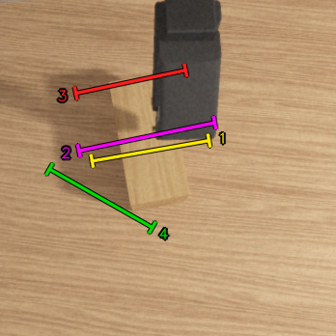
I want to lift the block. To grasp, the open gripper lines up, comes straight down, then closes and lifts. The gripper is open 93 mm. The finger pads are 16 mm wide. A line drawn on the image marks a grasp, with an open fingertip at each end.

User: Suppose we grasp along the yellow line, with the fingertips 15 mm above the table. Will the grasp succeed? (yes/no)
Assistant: yes
